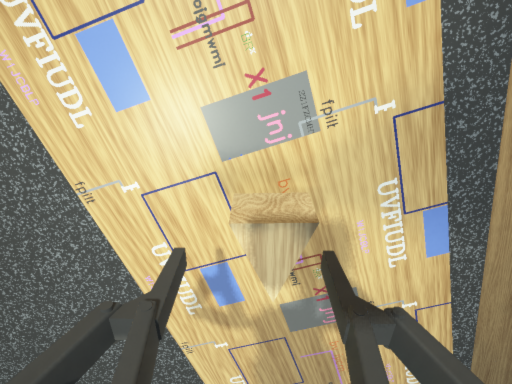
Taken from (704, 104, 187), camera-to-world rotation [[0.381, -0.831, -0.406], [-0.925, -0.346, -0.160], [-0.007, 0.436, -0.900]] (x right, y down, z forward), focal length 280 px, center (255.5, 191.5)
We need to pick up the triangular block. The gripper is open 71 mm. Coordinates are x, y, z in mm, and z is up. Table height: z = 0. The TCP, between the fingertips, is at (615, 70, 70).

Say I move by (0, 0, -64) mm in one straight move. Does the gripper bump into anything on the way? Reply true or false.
true

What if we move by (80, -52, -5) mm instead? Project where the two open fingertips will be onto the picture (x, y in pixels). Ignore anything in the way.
(347, 155) and (503, 159)

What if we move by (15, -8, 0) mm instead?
(209, 239) and (349, 242)

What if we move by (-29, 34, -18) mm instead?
(125, 256) and (242, 258)

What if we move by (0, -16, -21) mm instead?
(220, 243) and (338, 245)

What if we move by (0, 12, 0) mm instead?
(163, 249) and (300, 252)

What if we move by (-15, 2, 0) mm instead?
(174, 275) and (305, 278)

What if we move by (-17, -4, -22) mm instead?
(192, 255) and (306, 258)
